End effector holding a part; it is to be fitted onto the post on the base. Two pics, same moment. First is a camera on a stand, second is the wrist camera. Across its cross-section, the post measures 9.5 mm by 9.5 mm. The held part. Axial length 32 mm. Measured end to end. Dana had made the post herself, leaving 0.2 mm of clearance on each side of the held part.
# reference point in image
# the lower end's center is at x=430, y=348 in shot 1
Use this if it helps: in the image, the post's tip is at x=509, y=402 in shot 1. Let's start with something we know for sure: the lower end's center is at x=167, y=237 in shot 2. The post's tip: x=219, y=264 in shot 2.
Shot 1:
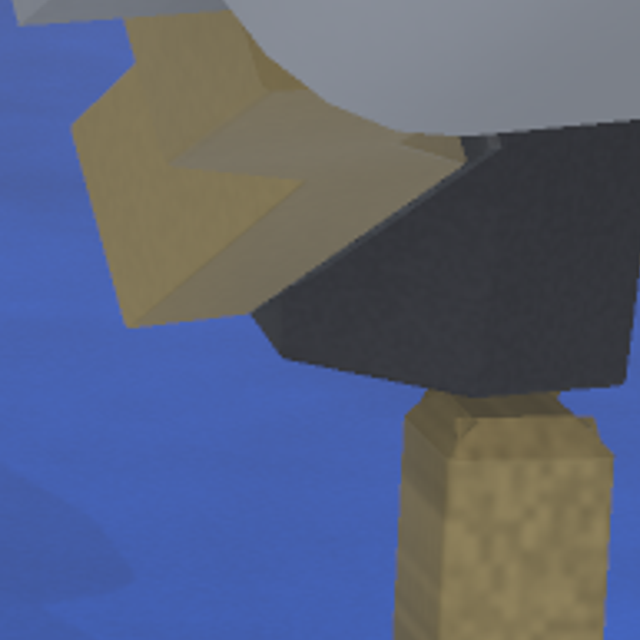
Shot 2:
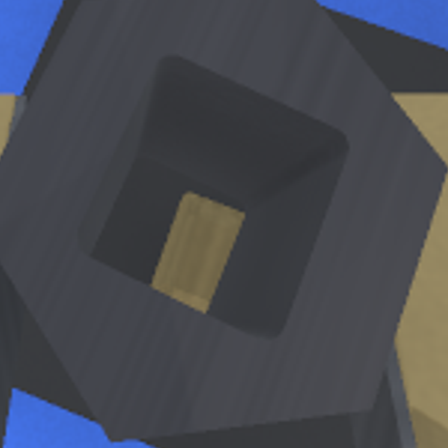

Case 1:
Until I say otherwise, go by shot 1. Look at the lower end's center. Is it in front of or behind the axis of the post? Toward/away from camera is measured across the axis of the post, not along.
in front
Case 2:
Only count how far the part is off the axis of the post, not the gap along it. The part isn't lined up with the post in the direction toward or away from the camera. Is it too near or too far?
Too near
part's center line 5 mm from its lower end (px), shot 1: x=441, y=259
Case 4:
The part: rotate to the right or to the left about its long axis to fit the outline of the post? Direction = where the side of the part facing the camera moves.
right
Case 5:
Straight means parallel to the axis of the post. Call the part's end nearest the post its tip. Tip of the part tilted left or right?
Left
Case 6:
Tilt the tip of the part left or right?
Right
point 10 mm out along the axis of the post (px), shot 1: x=519, y=224
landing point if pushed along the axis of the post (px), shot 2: x=168, y=240
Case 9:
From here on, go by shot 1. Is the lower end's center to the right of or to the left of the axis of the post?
left
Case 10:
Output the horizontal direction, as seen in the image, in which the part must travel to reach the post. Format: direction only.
right
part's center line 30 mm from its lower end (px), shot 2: x=210, y=195
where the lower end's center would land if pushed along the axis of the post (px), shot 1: x=427, y=402
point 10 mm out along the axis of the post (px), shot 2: x=226, y=256
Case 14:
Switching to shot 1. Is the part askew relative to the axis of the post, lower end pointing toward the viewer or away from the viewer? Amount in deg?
toward, 2 degrees
